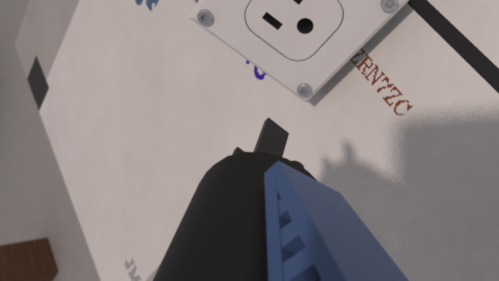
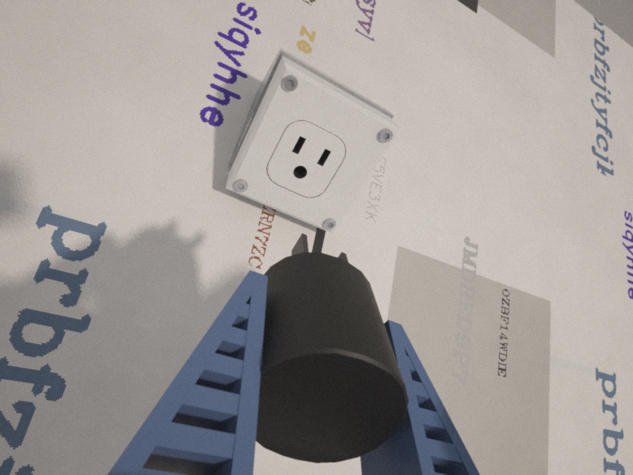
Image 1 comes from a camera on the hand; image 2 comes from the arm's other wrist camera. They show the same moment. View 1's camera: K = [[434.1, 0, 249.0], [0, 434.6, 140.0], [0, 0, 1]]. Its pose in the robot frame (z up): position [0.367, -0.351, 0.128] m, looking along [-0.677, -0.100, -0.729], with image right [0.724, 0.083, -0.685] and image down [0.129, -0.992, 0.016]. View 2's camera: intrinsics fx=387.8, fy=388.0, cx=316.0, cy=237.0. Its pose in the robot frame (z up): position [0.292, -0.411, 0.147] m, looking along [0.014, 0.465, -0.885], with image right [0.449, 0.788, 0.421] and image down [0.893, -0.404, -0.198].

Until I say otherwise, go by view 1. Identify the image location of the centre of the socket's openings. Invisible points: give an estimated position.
[293, 16]
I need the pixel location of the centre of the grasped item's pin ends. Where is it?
[277, 152]
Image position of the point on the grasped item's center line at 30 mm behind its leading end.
[248, 249]
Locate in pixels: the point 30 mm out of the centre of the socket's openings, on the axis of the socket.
[287, 50]
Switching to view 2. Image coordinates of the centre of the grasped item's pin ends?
[310, 265]
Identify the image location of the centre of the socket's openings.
[306, 161]
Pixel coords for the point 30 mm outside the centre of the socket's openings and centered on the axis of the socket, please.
[312, 189]
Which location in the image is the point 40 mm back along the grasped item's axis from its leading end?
[321, 371]
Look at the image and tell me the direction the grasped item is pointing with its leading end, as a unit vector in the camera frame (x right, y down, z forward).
[-0.07, -0.45, 0.89]
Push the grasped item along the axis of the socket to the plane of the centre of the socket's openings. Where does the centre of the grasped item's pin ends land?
[294, 165]
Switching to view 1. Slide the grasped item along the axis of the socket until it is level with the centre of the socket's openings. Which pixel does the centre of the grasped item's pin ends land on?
[295, 30]
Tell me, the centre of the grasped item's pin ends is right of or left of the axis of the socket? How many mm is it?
right, 1.8 mm
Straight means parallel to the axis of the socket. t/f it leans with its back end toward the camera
false
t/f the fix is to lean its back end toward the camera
true
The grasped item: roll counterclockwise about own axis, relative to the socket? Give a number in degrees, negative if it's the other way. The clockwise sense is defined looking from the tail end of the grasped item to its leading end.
-1
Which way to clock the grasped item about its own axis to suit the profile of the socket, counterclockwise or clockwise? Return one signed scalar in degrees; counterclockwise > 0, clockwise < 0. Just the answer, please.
1
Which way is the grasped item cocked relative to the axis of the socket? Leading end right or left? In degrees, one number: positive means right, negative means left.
5
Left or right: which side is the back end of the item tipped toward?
Left
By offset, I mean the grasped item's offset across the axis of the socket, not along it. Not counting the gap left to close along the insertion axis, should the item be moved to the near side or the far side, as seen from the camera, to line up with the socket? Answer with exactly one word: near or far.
near
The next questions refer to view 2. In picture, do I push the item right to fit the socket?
Yes
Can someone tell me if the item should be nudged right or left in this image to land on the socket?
It should be nudged right.
